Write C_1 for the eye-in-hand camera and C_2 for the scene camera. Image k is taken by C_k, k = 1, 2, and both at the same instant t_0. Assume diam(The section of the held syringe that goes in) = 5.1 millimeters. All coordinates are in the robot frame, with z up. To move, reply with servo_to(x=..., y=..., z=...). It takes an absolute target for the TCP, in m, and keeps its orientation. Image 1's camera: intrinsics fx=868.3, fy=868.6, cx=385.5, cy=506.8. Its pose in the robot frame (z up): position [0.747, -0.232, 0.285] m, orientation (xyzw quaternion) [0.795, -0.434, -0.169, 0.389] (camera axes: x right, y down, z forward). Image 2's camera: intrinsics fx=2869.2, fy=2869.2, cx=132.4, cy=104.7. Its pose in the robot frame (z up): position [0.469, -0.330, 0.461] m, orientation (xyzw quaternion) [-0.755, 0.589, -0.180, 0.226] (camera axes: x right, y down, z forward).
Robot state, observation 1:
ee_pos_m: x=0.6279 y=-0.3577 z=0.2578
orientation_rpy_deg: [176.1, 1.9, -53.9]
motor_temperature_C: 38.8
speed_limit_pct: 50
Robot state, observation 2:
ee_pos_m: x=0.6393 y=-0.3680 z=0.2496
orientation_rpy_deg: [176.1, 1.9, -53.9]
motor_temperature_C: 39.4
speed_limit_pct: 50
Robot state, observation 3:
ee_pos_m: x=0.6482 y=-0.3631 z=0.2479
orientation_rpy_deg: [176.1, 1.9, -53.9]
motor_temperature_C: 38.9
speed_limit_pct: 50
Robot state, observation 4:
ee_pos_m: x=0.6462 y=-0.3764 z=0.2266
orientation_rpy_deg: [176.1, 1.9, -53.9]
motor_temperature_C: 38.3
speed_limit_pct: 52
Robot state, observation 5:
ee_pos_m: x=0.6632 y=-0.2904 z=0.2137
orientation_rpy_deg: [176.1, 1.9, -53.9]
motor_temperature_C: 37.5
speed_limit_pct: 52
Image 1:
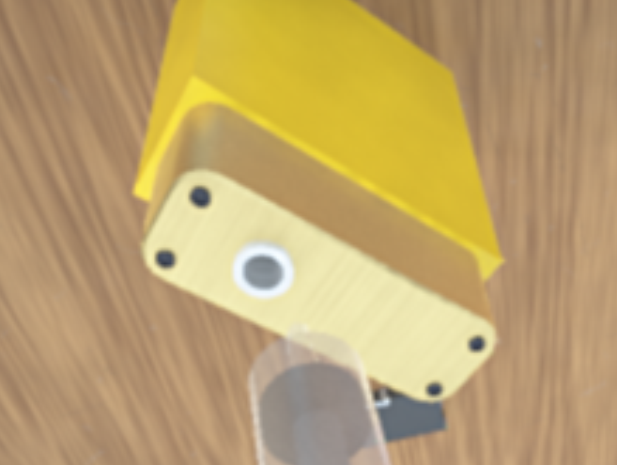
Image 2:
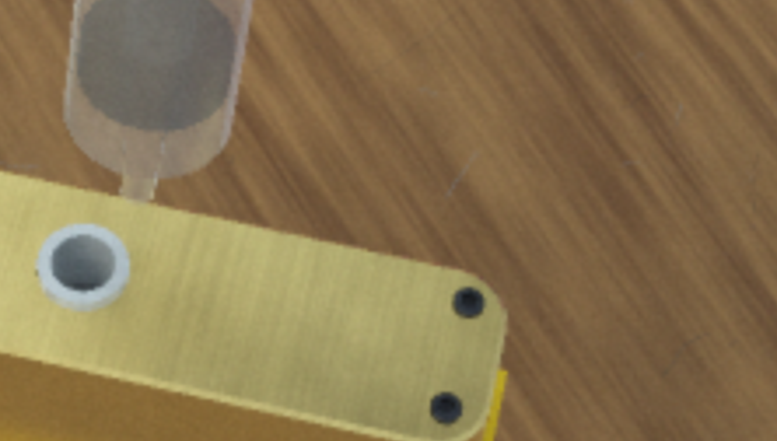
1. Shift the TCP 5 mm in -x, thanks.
servo_to(x=0.6582, y=-0.2904, z=0.2137)
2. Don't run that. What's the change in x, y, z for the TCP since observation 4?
x=0.0170 y=0.0860 z=-0.0129
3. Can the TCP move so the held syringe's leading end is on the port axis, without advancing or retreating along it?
servo_to(x=0.6610, y=-0.2837, z=0.2137)
